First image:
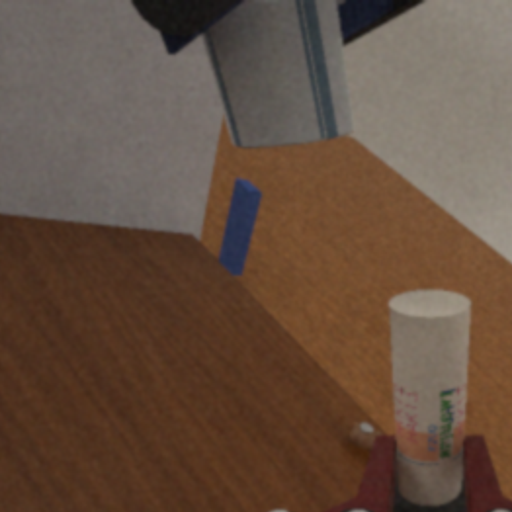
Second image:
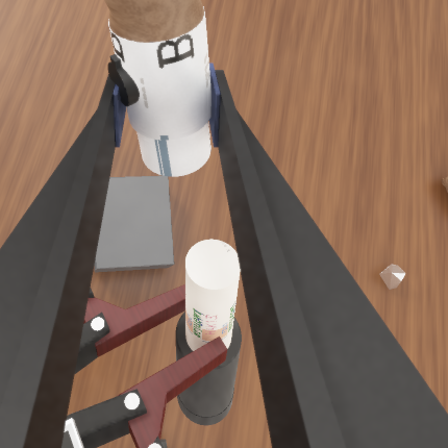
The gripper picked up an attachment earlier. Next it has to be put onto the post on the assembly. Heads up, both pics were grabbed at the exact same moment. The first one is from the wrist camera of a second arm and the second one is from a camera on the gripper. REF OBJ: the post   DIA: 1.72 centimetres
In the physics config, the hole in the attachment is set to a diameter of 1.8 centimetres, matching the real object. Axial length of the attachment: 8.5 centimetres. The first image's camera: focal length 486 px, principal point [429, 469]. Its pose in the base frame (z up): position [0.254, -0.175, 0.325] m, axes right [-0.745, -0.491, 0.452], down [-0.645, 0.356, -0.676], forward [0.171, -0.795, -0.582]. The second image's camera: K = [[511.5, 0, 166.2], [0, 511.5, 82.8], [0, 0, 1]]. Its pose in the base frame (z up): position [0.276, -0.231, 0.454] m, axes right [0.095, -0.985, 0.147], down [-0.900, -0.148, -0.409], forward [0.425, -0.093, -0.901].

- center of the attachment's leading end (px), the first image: [295, 137]
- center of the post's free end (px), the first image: [429, 302]
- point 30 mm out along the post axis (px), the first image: [429, 129]
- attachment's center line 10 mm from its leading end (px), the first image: [279, 64]
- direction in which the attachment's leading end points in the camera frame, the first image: [0.08, 0.76, 0.65]
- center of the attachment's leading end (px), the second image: [176, 150]
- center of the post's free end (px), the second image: [212, 263]
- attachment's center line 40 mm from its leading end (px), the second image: [160, 43]
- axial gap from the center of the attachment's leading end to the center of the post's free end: 28.8 mm
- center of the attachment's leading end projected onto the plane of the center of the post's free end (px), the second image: [177, 207]
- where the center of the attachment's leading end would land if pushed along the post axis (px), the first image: [317, 301]

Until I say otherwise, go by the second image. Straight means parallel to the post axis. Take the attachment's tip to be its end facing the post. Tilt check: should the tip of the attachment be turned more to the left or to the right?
left

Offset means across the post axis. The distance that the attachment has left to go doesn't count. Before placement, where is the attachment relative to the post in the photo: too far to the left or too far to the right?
It's too far to the left.

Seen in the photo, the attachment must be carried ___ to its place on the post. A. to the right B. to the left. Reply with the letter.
A

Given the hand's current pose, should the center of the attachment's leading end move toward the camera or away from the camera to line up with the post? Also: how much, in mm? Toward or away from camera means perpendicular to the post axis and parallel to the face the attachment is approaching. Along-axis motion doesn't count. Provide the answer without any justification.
toward, 20.7 mm

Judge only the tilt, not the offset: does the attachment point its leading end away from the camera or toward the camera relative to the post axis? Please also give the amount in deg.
toward, 2°

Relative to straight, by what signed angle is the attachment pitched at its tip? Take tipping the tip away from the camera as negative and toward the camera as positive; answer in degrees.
+2°

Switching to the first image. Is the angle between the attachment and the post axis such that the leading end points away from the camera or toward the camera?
away

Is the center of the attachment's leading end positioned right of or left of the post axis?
left
